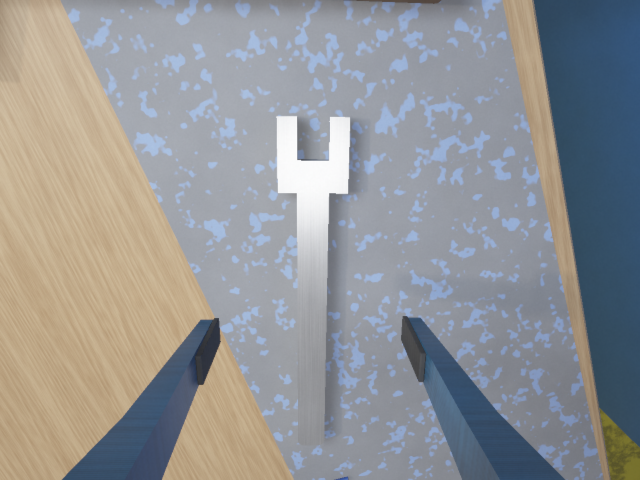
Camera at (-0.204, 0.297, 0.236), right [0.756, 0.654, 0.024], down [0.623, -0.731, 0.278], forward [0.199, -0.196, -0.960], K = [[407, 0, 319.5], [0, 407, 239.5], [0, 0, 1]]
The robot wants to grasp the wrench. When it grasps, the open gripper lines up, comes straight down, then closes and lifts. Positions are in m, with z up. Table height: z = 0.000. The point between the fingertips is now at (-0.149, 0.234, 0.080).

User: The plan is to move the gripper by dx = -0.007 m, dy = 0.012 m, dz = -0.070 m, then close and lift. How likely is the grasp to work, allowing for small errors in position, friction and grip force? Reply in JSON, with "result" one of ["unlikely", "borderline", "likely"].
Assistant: {"result": "borderline"}
